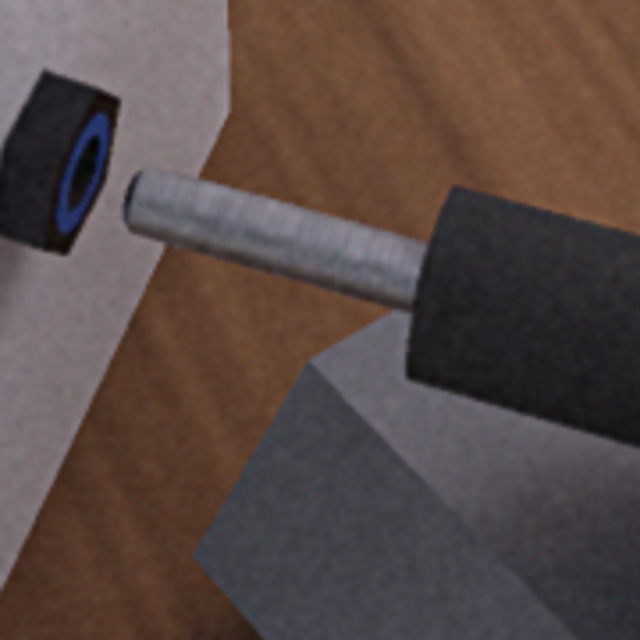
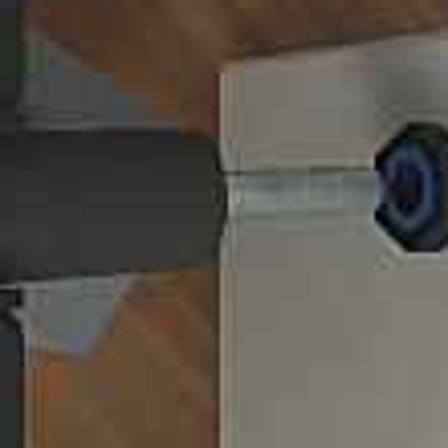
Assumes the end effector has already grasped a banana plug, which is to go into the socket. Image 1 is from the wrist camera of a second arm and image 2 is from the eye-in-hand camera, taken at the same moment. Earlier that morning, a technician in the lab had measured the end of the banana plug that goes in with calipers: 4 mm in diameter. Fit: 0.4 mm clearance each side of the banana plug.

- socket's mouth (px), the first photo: (83, 173)
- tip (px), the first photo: (131, 196)
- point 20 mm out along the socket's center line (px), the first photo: (412, 288)
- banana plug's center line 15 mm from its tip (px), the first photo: (381, 267)
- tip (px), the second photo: (372, 189)
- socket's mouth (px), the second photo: (407, 187)
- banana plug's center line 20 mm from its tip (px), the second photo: (167, 199)
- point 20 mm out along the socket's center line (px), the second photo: (201, 186)
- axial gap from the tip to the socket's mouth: 3 mm
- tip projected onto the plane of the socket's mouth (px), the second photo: (400, 189)
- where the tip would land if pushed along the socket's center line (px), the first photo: (85, 180)

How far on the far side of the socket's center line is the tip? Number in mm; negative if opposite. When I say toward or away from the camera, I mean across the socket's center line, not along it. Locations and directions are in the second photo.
1

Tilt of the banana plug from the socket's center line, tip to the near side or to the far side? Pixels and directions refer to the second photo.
far side

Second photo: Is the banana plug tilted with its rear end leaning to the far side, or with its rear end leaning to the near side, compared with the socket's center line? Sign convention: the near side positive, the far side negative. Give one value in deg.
2

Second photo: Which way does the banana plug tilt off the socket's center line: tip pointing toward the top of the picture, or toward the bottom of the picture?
up
